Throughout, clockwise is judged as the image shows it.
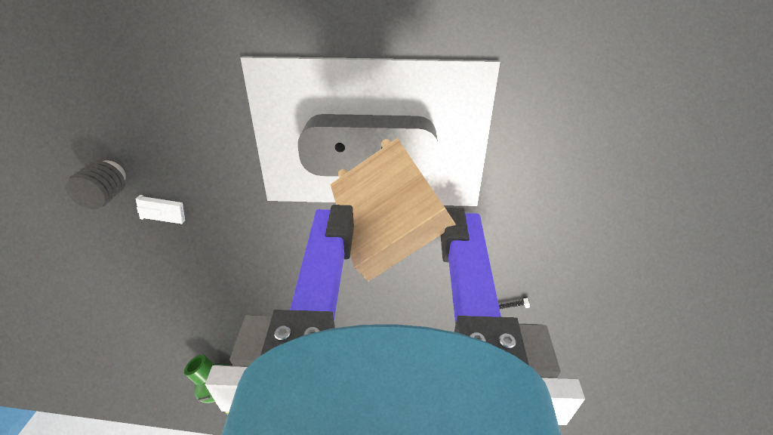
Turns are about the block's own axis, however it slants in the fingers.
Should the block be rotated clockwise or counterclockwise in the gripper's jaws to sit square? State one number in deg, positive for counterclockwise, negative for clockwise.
-32
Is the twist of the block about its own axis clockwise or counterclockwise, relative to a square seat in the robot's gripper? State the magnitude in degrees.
Counterclockwise, 32°
